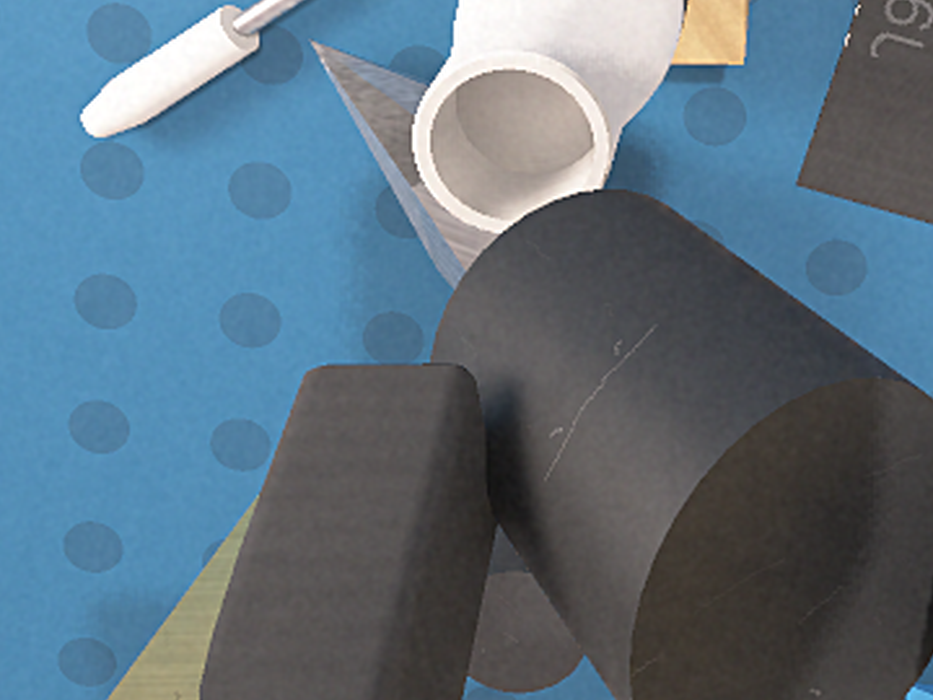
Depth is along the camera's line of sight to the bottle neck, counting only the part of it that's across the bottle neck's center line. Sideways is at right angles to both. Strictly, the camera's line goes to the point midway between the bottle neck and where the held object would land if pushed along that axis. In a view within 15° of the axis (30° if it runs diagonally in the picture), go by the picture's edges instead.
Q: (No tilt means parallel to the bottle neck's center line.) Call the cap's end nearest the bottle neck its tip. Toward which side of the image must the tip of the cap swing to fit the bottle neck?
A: Right
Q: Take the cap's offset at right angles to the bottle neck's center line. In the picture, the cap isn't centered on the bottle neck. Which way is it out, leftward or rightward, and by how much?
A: Rightward, 10.6 mm
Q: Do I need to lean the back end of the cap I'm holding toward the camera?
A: No.
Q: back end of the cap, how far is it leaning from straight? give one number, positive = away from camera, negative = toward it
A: -17.6°
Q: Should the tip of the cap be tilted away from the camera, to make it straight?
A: No
